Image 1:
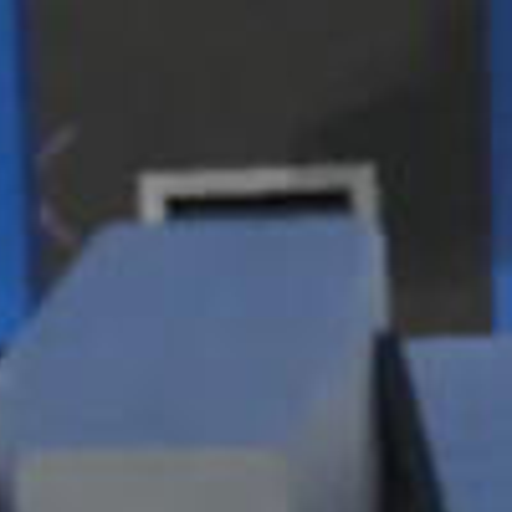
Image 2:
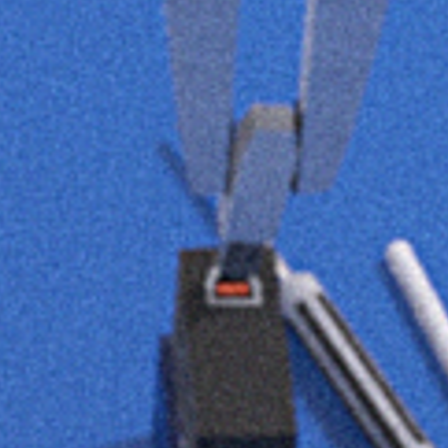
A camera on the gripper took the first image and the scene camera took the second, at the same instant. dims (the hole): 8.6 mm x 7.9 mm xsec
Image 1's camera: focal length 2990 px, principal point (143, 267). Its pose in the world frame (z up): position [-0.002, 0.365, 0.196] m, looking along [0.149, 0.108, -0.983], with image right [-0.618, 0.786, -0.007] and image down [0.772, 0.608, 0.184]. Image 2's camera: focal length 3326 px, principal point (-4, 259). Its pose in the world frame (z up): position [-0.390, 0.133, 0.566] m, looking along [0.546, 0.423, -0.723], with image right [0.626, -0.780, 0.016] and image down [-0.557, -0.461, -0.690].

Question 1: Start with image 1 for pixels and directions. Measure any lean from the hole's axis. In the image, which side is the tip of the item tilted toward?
Right

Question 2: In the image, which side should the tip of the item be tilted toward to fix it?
Left

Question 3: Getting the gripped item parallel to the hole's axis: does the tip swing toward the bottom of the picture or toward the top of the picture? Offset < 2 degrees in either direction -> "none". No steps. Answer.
none

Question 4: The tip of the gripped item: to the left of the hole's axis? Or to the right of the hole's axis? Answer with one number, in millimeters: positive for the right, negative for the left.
-0.1

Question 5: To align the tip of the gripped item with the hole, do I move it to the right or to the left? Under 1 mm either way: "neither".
neither
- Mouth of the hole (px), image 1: (261, 277)
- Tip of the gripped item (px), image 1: (265, 292)
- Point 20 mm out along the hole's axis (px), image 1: (277, 373)
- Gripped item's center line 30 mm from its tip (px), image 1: (196, 465)
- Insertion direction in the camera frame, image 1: [0.01, -0.18, 0.98]
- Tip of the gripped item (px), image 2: (235, 264)
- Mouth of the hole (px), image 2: (233, 285)
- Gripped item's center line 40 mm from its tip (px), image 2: (271, 126)
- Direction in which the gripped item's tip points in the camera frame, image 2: [-0.12, 0.68, 0.72]
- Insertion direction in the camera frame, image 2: [-0.02, 0.69, 0.72]
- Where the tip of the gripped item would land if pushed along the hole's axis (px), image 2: (233, 288)
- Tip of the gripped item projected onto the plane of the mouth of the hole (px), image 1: (259, 261)
